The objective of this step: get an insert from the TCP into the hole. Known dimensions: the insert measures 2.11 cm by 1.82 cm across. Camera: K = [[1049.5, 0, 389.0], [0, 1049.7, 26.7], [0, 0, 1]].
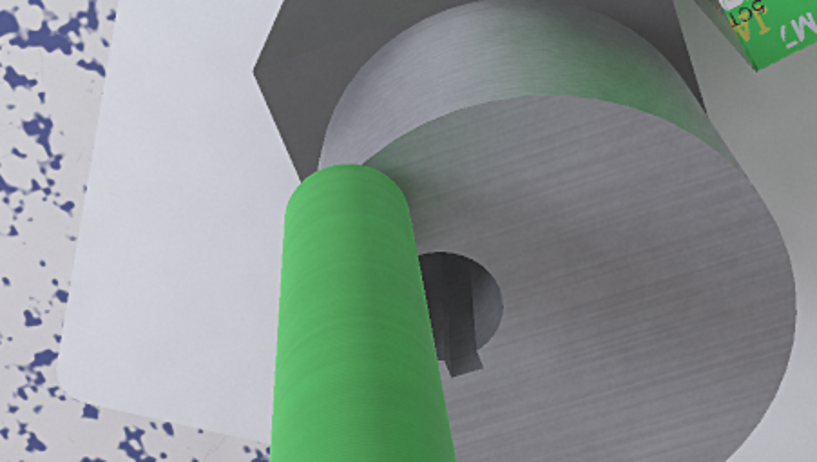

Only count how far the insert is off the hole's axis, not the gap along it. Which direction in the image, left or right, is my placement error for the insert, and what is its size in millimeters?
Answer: Left, 14.3 mm

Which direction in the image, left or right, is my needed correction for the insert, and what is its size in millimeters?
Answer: Right, 14.3 mm

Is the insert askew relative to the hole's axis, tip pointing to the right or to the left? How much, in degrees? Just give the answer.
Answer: Left, 5.5°

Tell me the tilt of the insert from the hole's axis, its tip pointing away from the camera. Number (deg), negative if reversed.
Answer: 1.7

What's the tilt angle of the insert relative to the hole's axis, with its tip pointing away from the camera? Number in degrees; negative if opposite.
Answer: 1.7

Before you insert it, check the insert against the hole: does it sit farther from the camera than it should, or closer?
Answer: Closer

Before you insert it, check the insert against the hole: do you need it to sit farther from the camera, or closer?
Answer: Farther

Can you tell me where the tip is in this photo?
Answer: (347, 221)

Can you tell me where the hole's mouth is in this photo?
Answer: (440, 307)

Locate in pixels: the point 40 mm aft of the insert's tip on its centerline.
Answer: (358, 392)

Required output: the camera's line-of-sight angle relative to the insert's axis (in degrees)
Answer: 27.1°

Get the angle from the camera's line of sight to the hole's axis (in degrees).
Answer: 32.9°

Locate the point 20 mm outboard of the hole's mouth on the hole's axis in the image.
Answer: (442, 392)

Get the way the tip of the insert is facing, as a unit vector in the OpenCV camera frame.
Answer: [-0.07, -0.28, 0.96]

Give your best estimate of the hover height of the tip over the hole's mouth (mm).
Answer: 1.1 mm

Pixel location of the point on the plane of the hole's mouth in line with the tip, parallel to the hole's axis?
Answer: (347, 218)
